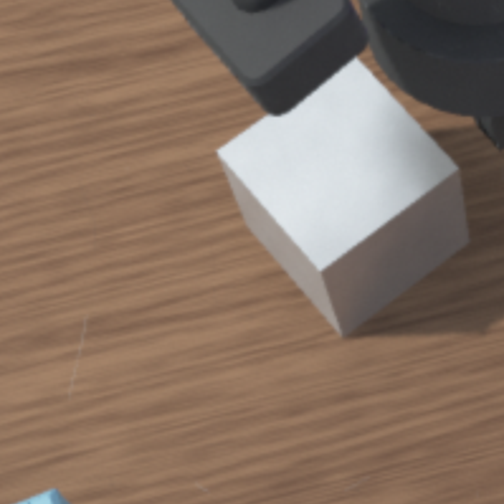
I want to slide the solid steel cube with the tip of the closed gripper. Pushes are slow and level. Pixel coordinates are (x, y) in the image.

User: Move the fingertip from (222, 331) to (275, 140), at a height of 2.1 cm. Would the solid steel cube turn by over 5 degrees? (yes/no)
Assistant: yes
